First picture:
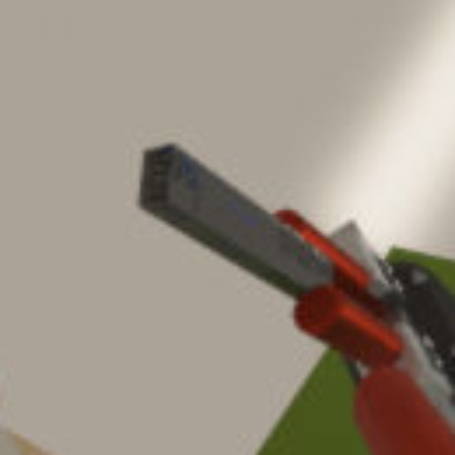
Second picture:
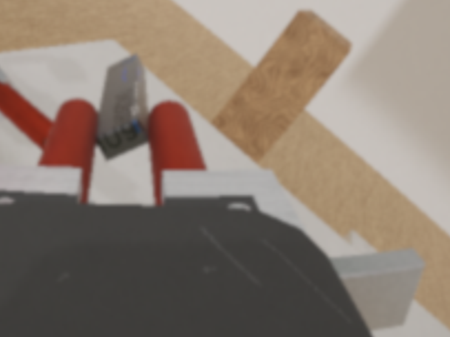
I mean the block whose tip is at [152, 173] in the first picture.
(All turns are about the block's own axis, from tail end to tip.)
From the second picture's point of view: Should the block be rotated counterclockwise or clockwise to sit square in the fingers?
clockwise

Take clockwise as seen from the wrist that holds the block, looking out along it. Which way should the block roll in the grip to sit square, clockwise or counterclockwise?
clockwise

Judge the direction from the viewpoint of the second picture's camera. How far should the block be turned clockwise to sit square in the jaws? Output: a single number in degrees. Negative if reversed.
28

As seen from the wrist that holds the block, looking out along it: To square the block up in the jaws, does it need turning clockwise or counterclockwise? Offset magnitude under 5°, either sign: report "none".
clockwise
